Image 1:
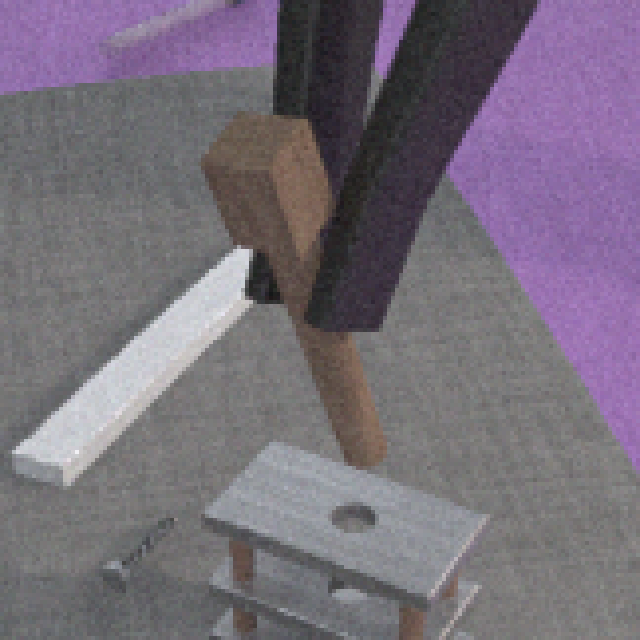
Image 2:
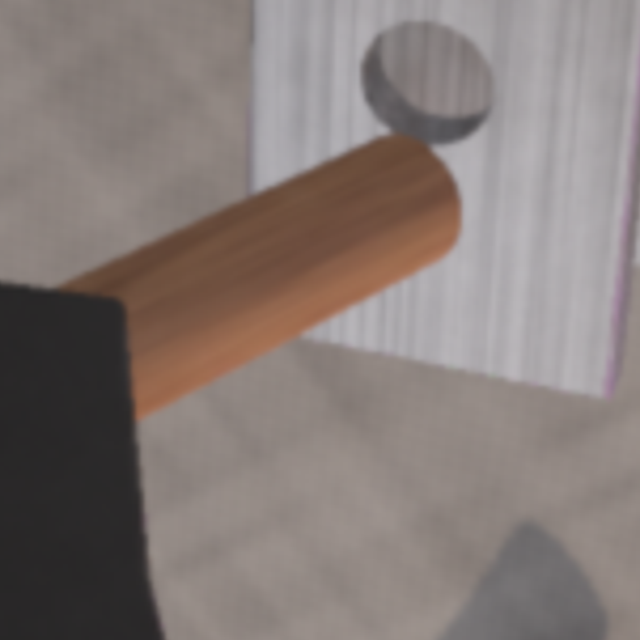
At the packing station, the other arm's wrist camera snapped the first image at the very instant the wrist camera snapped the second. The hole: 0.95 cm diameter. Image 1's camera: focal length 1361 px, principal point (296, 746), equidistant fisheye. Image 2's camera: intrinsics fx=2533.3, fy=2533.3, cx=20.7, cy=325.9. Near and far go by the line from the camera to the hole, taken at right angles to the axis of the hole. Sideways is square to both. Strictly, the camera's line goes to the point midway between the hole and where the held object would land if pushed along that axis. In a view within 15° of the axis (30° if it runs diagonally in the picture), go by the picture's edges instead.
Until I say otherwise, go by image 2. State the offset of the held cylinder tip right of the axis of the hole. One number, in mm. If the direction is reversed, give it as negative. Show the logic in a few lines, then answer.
Tip at (405, 200), hole at (426, 84)
Gap along the axis ≈ 14.8 mm
Pushed straight in, it lands at (469, 97)
Its miss has a component of 43.6 px right
Scale that way ≈ 14.79 px/mm
Offset = 43.6 / 14.79 = 2.9 mm
Answer: 2.9
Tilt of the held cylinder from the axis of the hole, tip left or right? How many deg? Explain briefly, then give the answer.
Tip at (405, 200)
20 mm back along its center line: (200, 302)
If it were straight, that would be at (302, 363)
The difference has a component of 119.3 px left
At about 17.37 px/mm, that's 119.3 / 17.37 = 6.9 mm
Its back end leans asin(6.9 / 20) = 20° that way, so its tip points right
Answer: right, 20 degrees
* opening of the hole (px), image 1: (353, 518)
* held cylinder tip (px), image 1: (365, 450)
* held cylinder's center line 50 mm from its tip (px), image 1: (300, 268)
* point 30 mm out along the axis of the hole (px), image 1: (357, 392)
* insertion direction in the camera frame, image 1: [0.00, 0.65, 0.76]
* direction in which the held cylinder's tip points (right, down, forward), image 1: [0.25, 0.42, 0.87]
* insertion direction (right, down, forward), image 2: [0.41, -0.51, 0.76]
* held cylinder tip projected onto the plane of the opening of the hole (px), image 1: (362, 510)
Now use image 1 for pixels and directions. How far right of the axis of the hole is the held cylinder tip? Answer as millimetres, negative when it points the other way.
1.8
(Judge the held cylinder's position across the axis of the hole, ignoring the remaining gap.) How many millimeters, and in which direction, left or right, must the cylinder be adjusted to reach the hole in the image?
1.8 mm, left
